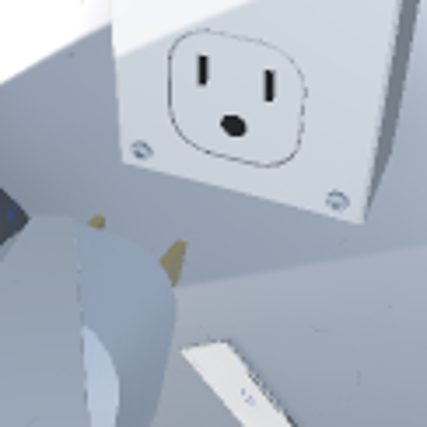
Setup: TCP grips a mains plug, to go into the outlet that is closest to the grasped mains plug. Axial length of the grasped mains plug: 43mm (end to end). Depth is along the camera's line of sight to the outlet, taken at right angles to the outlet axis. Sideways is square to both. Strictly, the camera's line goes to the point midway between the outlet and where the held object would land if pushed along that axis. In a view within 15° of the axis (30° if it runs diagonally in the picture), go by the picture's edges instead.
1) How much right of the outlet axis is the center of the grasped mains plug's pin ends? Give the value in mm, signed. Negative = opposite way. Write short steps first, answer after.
Leading end at (133, 276), outlet at (234, 100)
Gap along the axis ≈ 47.4 mm
Pushed straight in, it lands at (239, 102)
Its miss has a component of 5.0 px right
Scale that way ≈ 5.47 px/mm
Offset = 5.0 / 5.47 = 0.9 mm
Answer: 0.9
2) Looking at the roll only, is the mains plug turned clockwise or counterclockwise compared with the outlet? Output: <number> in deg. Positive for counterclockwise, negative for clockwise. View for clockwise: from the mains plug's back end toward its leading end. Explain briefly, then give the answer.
Across its leading end, its midline runs from (89, 263) to (177, 290)
Matched to the outlet, that would run from (89, 266) to (178, 287)
So it's rolled about 4° clockwise
Answer: -4
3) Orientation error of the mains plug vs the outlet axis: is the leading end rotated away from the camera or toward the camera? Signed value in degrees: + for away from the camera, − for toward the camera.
21
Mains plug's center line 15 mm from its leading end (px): (94, 320)
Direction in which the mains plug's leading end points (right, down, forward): [0.28, -0.52, 0.81]
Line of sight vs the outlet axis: 40 degrees
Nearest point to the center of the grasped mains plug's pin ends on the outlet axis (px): (127, 274)
